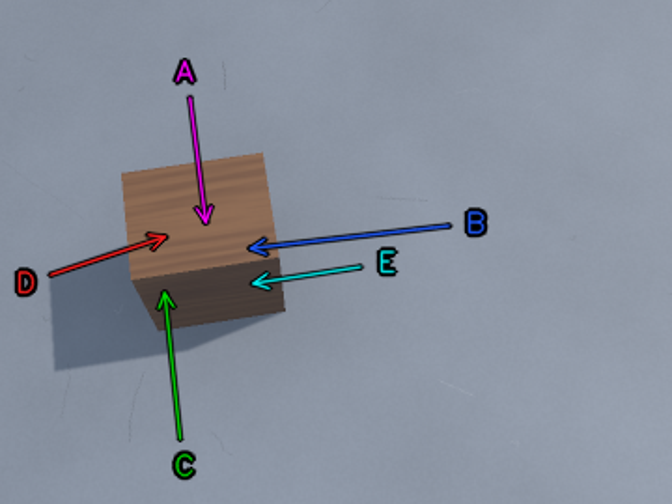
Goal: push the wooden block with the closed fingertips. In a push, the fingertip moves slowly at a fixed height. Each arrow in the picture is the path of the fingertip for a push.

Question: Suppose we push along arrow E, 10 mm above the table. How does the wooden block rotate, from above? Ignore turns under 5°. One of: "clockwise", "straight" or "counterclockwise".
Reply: clockwise
